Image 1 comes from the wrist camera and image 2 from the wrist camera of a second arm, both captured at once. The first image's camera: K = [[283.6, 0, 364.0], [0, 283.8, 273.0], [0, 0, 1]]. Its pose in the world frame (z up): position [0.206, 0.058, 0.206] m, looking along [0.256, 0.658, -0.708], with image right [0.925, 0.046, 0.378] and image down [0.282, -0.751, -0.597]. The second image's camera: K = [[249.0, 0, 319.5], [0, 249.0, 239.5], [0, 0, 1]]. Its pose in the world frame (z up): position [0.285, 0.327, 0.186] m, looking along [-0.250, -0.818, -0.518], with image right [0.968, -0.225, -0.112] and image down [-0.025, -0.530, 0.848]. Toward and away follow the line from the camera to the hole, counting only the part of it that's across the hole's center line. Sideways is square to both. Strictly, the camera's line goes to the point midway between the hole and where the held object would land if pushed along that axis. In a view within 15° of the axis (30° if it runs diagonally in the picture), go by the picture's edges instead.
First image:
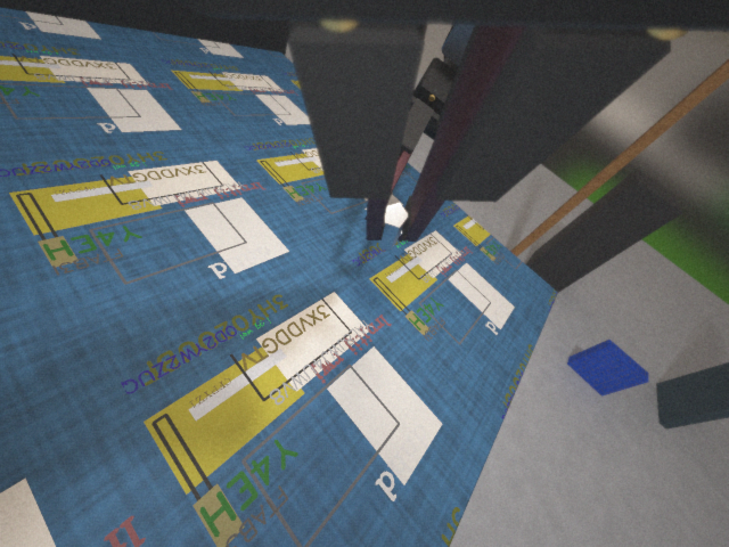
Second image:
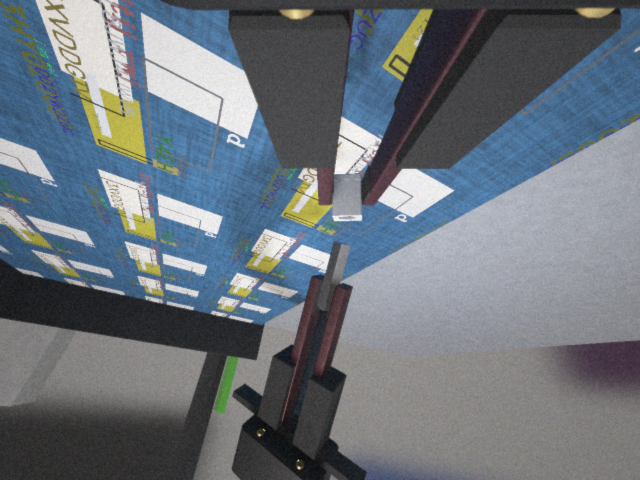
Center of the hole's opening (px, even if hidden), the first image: [395, 219]
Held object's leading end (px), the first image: [386, 241]
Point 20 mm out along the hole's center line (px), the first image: [409, 207]
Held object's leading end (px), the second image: [342, 243]
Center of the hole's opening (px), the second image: [347, 218]
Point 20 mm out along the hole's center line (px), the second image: [347, 252]
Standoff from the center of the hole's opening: 12 mm
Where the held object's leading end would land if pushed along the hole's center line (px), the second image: [342, 225]
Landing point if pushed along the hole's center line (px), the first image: [379, 247]
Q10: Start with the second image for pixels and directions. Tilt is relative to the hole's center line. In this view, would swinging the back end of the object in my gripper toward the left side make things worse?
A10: Yes
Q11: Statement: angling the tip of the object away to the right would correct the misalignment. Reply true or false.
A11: false
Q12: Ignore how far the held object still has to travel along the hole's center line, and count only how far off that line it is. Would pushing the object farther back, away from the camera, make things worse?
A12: Yes
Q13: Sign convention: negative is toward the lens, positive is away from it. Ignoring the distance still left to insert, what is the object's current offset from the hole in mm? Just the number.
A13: 24
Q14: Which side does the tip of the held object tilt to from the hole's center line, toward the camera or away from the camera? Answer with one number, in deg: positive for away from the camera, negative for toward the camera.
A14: -11
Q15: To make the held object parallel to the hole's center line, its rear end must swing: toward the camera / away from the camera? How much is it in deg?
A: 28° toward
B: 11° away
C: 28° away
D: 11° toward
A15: D
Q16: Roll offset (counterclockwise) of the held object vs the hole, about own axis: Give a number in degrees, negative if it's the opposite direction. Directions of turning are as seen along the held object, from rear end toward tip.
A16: 18
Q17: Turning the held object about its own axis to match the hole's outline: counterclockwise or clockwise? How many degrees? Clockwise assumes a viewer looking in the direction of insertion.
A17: Clockwise, 18°
